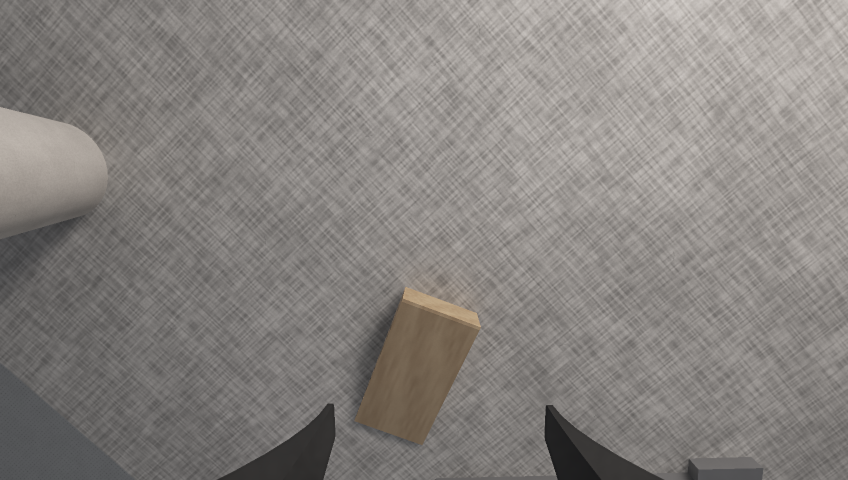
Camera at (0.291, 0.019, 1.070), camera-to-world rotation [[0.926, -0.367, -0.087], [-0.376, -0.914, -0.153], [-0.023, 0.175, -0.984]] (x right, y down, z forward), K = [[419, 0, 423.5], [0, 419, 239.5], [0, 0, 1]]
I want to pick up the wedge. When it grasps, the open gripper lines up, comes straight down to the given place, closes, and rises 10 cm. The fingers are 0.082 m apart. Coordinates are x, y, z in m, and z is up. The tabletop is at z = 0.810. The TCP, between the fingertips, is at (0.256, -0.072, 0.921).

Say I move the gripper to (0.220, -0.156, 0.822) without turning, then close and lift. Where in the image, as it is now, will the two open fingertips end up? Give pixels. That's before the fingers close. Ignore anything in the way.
(372, 454) and (495, 455)

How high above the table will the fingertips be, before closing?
0.012 m

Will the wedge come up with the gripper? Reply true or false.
false

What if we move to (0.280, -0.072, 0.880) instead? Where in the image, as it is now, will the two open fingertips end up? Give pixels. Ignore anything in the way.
(398, 352) and (569, 353)
